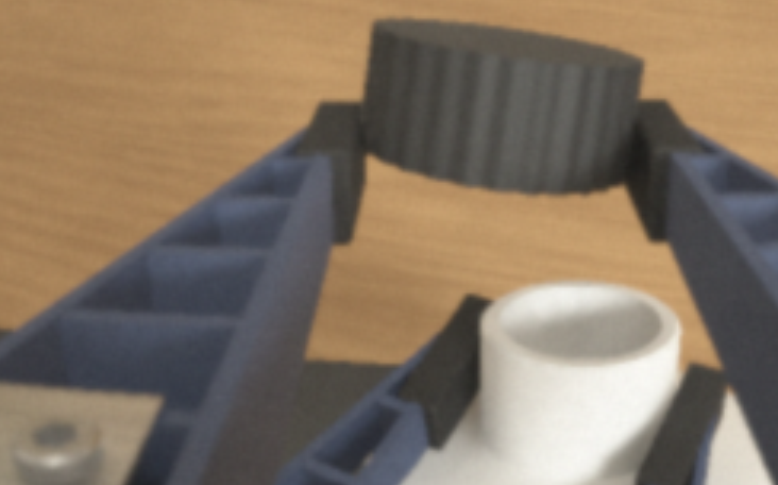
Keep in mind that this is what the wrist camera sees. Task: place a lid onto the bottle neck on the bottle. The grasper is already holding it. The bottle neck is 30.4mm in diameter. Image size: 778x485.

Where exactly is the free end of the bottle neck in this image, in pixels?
(581, 320)
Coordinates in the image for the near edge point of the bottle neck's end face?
(583, 366)
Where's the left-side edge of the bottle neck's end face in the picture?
(485, 318)
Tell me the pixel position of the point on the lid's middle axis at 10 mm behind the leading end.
(502, 85)
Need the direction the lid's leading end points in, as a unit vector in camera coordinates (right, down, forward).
[-0.14, 0.99, 0.10]
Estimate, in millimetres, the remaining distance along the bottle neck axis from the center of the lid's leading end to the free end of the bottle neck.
29.1 mm
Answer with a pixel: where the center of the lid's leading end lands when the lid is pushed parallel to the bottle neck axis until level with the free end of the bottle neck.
(489, 348)
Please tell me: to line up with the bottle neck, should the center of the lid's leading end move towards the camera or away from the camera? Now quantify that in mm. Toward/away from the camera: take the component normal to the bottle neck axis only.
9.5 mm away
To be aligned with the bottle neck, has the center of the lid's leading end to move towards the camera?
No
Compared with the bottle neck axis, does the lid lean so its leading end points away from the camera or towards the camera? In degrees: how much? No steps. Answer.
6° towards
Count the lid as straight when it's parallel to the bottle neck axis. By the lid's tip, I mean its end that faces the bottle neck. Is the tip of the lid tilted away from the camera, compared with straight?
No
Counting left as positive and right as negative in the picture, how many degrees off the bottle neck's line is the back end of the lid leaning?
-8°
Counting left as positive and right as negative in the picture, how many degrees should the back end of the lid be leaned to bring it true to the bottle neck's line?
8°
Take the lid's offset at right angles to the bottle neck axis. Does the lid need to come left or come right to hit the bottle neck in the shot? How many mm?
Right, 13.4 mm
